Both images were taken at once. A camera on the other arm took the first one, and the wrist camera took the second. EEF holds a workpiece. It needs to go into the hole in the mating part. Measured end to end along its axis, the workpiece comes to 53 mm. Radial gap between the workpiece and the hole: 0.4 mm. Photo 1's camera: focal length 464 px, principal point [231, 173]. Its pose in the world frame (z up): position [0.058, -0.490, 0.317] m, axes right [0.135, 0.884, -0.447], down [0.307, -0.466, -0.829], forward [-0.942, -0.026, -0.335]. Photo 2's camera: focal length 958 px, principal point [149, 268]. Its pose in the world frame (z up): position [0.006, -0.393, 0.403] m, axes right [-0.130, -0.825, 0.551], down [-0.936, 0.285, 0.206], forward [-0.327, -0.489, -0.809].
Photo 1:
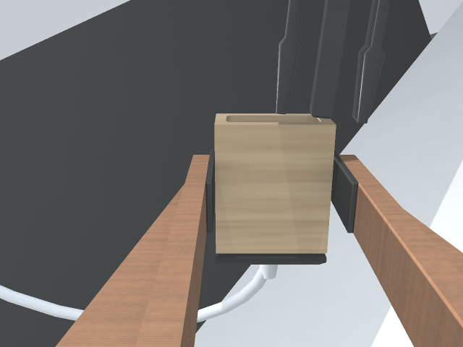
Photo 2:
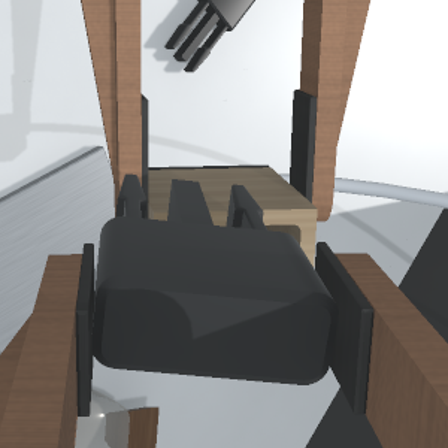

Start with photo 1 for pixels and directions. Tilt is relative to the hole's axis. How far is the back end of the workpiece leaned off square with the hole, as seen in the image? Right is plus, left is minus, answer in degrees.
5.1°
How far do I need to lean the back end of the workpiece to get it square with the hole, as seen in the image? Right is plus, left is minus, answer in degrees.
-5.1°
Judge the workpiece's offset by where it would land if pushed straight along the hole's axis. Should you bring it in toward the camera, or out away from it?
Out away from it
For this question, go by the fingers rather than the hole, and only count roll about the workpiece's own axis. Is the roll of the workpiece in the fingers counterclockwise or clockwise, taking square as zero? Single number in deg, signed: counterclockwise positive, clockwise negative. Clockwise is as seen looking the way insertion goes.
-6.0
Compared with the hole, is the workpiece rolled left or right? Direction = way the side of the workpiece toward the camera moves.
Left
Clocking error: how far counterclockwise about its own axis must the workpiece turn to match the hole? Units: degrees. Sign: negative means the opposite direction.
+6.0
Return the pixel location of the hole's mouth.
[272, 118]
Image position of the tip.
[319, 115]
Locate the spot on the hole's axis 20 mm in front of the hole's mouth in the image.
[275, 25]
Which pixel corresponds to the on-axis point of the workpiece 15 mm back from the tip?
[331, 40]
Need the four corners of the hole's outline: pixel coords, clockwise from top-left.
[226, 115], [316, 115], [322, 122], [226, 122]
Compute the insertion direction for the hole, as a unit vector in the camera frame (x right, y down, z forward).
[0.00, 0.95, 0.31]
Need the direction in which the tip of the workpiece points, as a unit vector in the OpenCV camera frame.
[-0.09, 0.95, 0.31]
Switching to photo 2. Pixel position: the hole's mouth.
[235, 250]
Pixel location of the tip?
[182, 202]
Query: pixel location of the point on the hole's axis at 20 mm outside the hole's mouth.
[264, 292]
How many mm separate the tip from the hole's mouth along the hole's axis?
2 mm
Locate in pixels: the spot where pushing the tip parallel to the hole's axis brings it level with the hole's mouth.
[179, 198]
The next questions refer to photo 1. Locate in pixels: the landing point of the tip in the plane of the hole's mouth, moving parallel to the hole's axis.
[319, 126]
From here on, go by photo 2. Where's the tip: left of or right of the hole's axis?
Left
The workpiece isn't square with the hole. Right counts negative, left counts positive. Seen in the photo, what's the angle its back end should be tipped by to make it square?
-5.2°
